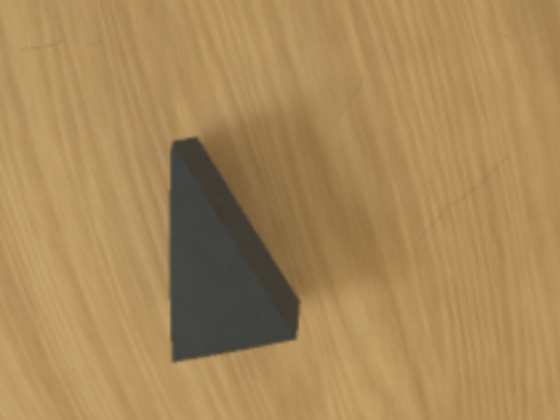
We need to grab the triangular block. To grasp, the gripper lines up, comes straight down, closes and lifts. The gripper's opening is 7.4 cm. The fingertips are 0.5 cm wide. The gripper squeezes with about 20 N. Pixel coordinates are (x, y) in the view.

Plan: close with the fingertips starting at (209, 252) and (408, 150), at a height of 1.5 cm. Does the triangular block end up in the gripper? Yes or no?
No
